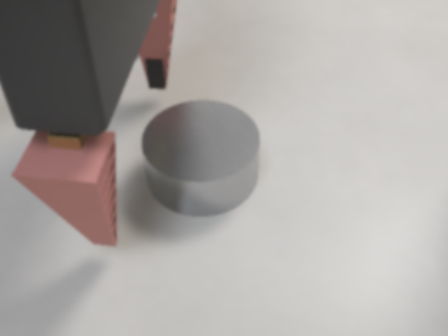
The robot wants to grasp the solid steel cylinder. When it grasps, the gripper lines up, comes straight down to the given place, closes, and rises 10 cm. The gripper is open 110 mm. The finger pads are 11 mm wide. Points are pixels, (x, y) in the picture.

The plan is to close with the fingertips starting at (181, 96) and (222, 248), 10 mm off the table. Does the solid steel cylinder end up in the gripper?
Yes.
